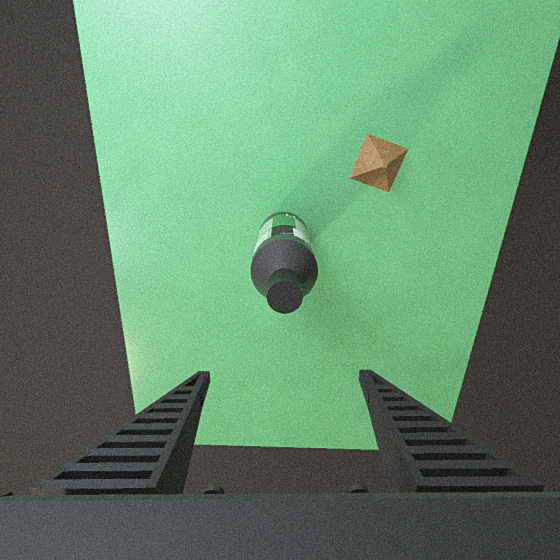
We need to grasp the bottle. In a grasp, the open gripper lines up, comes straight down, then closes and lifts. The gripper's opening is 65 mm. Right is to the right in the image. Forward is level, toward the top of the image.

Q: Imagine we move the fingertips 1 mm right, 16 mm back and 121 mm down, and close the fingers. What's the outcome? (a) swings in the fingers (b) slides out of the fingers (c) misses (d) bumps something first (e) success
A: e

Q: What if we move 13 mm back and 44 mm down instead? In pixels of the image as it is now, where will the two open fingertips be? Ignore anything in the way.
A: [226, 345] and [340, 344]

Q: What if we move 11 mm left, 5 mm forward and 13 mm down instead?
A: [190, 350] and [329, 349]

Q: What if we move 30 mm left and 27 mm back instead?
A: [149, 423] and [288, 422]

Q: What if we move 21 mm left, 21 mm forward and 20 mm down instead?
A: [171, 312] and [309, 311]
